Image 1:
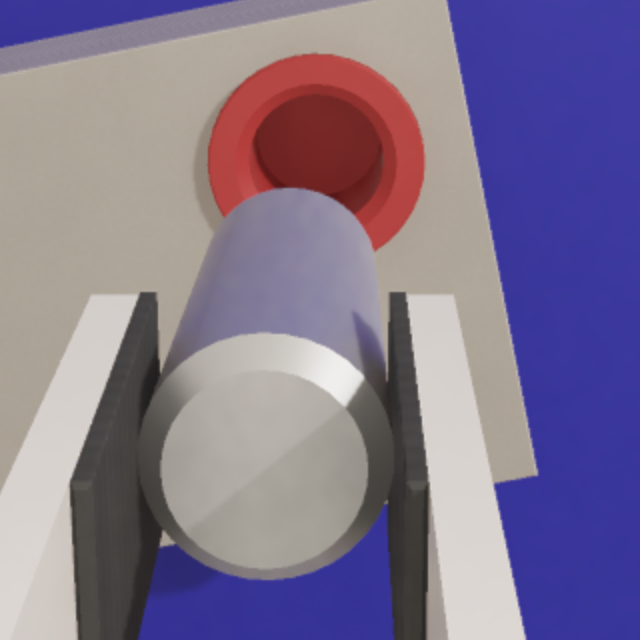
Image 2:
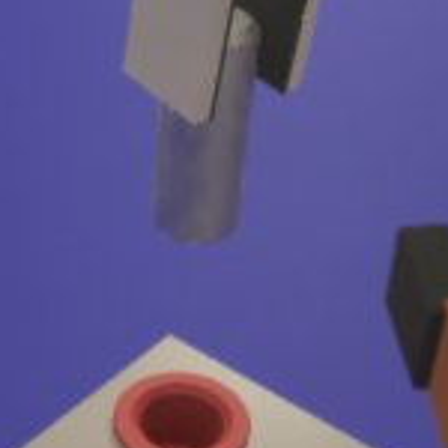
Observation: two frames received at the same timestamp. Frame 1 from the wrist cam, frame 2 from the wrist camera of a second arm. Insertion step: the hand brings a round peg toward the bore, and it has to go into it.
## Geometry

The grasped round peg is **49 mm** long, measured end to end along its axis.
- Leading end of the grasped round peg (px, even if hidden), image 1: [291, 266]
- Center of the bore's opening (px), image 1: [316, 163]
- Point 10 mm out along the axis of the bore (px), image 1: [314, 179]
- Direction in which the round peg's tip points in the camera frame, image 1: [0.00, -0.10, 1.00]
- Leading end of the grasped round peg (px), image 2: [194, 225]
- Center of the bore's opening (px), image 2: [182, 417]
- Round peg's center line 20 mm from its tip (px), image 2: [201, 145]
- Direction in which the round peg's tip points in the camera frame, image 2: [-0.03, 0.84, 0.54]
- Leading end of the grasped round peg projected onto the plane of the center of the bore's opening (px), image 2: [171, 415]
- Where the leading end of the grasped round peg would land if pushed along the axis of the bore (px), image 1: [305, 148]
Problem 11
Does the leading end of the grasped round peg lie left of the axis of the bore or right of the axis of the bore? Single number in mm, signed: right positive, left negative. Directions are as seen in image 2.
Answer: -3
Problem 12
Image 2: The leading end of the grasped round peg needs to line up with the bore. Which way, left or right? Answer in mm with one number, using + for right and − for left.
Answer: 3
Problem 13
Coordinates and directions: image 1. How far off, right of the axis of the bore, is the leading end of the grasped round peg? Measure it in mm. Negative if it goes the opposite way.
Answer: -2
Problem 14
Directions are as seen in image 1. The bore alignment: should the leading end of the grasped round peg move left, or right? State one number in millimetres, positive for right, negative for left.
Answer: 2
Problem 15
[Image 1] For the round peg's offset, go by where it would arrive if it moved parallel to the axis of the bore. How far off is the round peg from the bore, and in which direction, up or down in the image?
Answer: 2 mm up
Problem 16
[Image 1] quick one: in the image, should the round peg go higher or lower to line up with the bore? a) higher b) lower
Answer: b
